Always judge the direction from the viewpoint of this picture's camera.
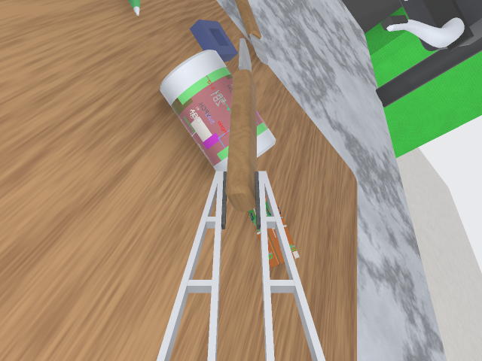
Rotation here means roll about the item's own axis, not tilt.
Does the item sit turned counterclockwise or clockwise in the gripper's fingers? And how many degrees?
17.4° counterclockwise
